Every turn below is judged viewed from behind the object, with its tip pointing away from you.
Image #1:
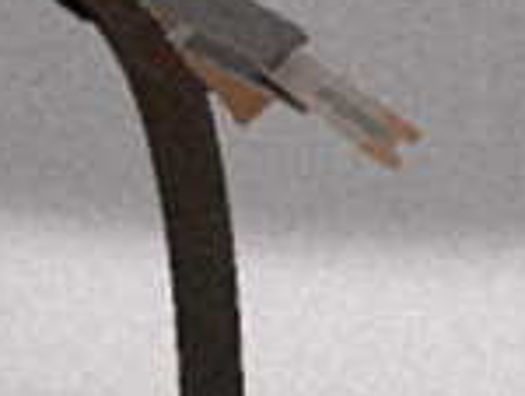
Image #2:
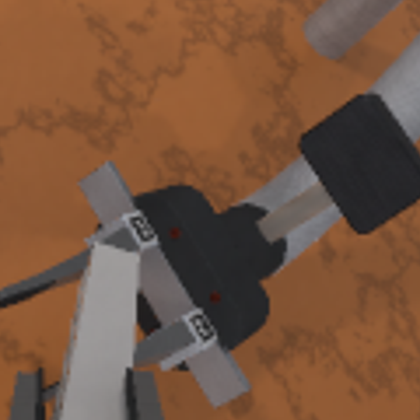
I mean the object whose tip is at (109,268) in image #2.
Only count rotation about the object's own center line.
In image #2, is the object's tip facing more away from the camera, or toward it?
away
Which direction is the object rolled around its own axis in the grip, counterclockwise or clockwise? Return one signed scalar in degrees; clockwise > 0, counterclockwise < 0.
17.5
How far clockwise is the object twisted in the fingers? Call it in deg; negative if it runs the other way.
17.5
